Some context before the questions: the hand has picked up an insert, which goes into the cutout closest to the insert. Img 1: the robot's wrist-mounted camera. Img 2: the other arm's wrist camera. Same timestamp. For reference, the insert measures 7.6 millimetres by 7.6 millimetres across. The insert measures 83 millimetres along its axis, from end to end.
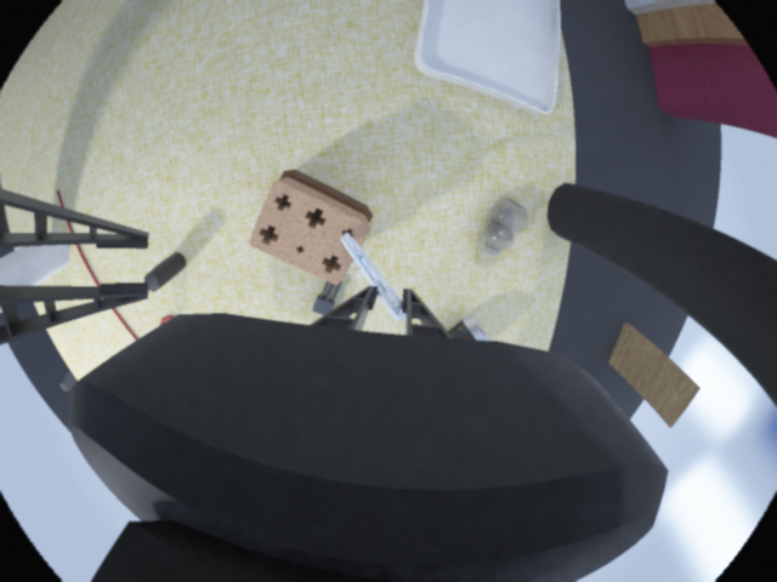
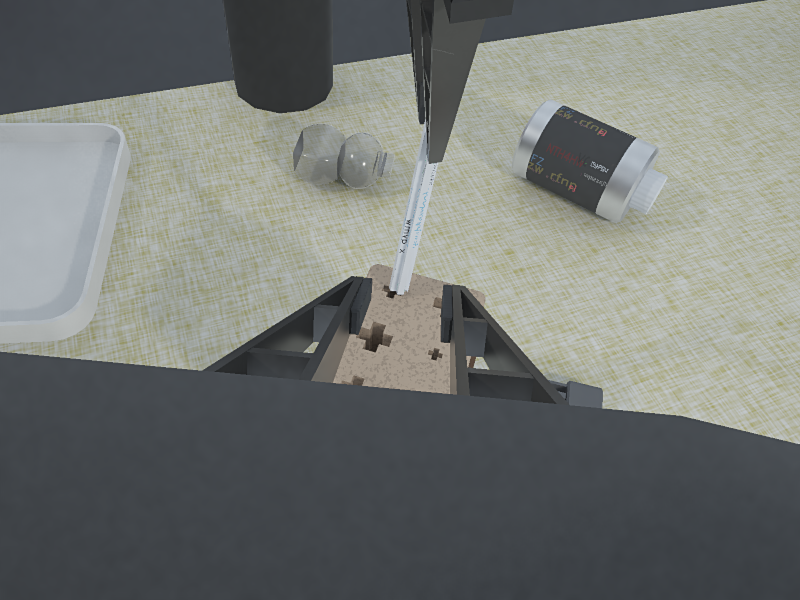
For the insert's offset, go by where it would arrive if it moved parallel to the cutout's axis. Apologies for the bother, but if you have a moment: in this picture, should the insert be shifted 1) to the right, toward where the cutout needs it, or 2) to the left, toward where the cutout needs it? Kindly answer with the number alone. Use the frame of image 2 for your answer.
2
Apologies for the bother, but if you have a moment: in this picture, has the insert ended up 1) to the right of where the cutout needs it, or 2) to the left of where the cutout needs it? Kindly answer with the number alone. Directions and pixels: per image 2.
1
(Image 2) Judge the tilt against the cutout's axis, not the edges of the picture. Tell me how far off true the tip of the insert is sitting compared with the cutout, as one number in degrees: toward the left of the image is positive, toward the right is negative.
5°
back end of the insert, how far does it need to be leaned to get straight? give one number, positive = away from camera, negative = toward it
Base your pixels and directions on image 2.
-19°
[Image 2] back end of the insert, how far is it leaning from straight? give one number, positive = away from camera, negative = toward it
+19°
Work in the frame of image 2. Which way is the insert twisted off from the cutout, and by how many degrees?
Counterclockwise, 26°
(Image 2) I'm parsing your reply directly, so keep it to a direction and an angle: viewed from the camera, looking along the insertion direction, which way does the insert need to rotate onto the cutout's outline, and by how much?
clockwise 26°
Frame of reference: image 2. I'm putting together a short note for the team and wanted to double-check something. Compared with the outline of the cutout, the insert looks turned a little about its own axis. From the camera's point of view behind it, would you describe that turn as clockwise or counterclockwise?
Counterclockwise
